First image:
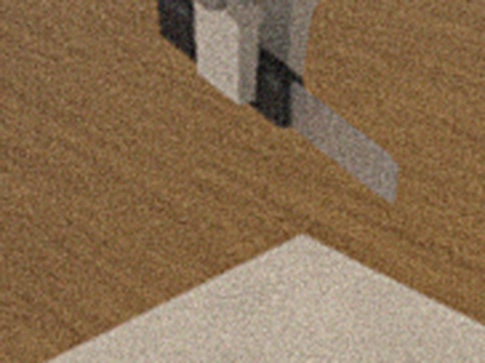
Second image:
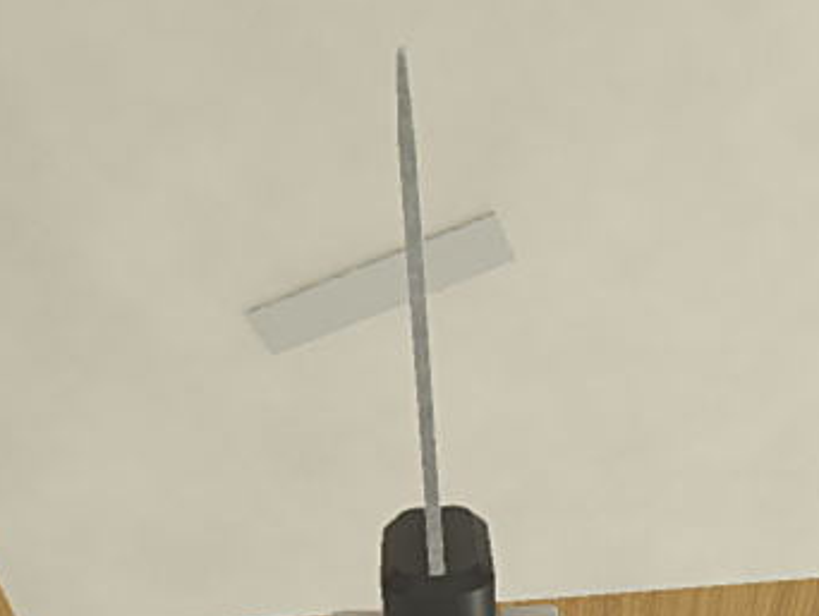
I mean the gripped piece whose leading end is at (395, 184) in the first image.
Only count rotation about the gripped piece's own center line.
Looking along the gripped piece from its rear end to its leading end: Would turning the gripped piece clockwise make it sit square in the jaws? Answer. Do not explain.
No

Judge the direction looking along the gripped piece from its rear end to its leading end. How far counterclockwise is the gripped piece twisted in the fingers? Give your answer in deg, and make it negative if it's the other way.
-5

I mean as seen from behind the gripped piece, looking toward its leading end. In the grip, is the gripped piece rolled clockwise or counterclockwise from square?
Clockwise
